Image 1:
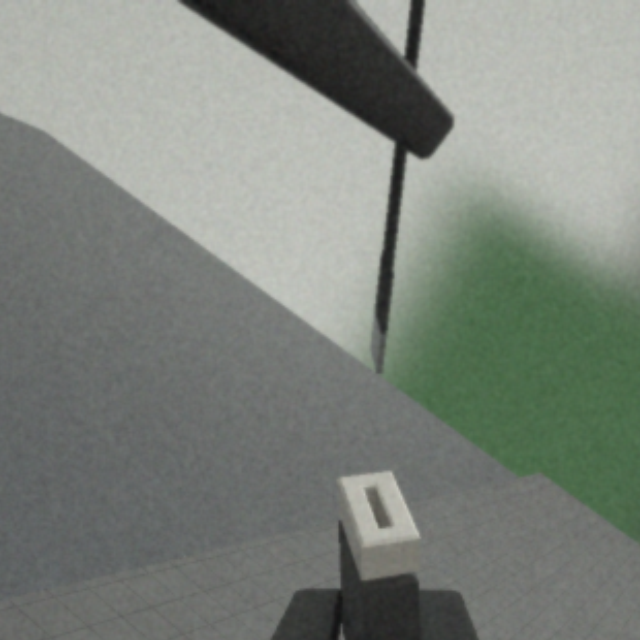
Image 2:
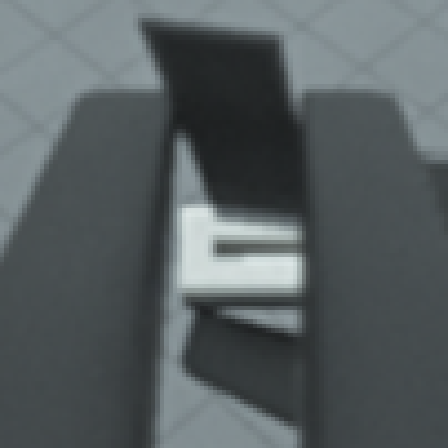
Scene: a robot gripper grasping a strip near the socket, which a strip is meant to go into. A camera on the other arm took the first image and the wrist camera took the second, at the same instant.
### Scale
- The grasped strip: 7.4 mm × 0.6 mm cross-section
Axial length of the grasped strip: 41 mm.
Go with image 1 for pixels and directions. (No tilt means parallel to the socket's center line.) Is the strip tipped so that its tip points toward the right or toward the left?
Its tip points toward the left.

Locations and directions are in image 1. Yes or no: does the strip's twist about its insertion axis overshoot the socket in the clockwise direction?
Yes

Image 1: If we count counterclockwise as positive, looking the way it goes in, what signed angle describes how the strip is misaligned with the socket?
-8.4°

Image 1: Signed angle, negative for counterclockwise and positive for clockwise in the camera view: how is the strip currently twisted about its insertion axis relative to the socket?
8.4°

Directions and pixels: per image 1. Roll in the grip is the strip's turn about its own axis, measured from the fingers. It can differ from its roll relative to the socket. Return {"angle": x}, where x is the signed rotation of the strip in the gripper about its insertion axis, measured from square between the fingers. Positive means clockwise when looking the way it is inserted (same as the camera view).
{"angle": 8.6}

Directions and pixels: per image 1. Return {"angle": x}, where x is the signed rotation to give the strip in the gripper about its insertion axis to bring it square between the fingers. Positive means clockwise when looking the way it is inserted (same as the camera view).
{"angle": -8.6}

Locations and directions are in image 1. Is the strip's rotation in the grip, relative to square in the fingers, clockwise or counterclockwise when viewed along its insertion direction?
Clockwise

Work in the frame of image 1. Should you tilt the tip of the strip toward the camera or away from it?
away

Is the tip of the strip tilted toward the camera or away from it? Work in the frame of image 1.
toward
